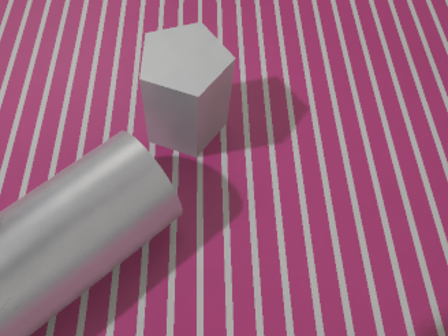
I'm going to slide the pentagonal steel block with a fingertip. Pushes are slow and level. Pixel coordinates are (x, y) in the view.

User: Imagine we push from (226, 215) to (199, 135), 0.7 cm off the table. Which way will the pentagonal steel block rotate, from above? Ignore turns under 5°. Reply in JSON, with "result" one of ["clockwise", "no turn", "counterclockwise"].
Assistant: {"result": "no turn"}
